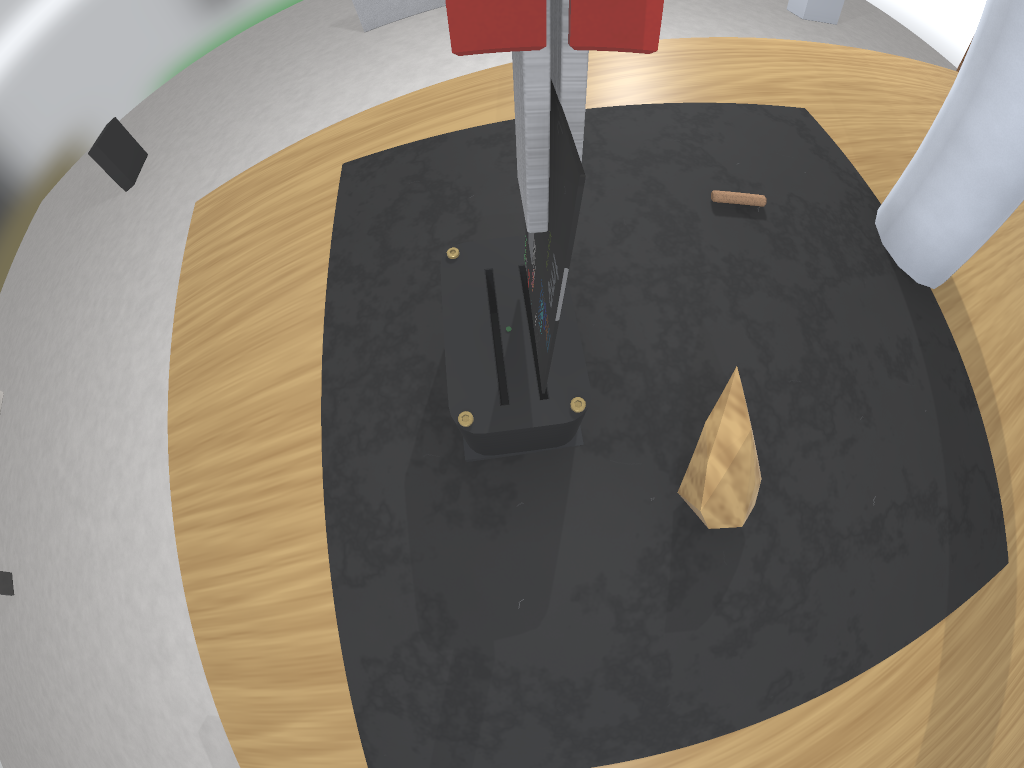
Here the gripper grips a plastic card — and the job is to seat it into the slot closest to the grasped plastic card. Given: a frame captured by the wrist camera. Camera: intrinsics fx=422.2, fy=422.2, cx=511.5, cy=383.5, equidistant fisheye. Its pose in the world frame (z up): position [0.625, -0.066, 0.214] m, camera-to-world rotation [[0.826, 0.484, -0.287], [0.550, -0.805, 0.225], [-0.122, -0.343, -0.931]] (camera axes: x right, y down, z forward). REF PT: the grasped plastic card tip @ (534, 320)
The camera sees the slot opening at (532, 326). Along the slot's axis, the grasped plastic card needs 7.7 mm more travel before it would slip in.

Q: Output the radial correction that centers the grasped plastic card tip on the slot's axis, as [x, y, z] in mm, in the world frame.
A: [-1.2, 1.3, 0.0]
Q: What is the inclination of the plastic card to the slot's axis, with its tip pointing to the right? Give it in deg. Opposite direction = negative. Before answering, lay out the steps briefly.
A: Tip at (534, 320)
50 mm back along its center line: (542, 217)
If it were straight, that would be at (537, 219)
The difference has a component of 5.8 px to the right
At about 4.12 px/mm, that's 5.8 / 4.12 = 1.4 mm
Its tail end leans asin(1.4 / 50) = 2° that way, so its tip points to the left
Answer: -2
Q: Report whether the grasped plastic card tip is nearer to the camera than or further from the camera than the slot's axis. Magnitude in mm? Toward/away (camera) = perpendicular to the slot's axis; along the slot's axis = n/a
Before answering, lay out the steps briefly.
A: Tip at (534, 320), slot at (532, 326)
Gap along the axis ≈ 7.7 mm
Pushed straight in, it lands at (533, 330)
Its miss has a component of 4.3 px nearer to the camera
Scale that way ≈ 2.44 px/mm
Offset = 4.3 / 2.44 = 1.8 mm
Answer: 1.8 mm nearer
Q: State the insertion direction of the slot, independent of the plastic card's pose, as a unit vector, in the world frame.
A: [-0.07, -0.06, -1.00]
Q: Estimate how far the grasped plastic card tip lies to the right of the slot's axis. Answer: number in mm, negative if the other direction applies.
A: 0.4
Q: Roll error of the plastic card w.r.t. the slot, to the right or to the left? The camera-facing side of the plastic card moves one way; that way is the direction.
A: left
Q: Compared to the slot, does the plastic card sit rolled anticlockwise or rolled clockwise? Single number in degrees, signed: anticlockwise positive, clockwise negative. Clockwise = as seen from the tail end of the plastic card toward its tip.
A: -2
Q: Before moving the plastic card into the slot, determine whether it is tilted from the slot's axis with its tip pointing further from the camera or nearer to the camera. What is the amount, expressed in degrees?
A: 1 degree nearer
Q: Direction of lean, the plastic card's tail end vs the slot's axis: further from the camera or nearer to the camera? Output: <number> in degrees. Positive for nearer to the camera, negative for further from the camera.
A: -1
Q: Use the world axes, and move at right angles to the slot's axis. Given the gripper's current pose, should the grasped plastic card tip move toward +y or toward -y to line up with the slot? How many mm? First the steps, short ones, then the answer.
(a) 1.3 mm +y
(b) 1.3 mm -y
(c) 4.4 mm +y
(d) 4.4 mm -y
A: Move to the right ≈ -0.4 mm, along [0.86, 0.51, -0.09]
Move further from the camera ≈ 1.7 mm, along [-0.51, 0.86, -0.02]
y: -0.4 × 0.51 + 1.7 × 0.86 = 1.3 mm
Answer: a
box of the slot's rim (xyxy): [518, 264, 548, 399]
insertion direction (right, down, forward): [0.03, 0.36, 0.93]
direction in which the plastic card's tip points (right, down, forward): [0.00, 0.38, 0.93]
